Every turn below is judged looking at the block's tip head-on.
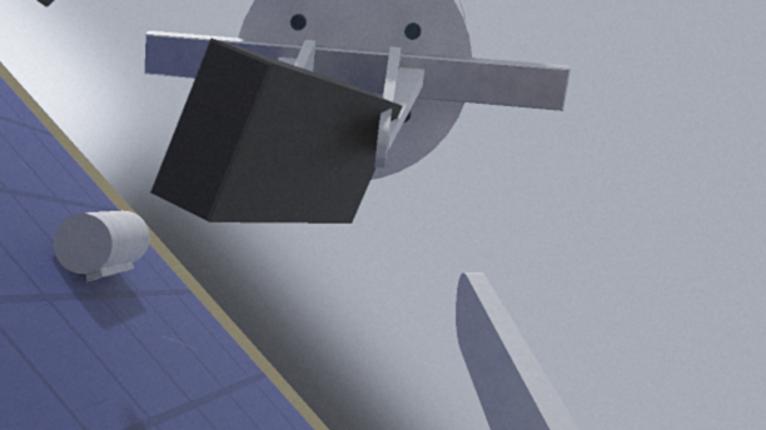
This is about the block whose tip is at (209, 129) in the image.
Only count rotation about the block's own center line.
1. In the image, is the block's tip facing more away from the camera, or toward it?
toward
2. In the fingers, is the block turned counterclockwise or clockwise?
clockwise
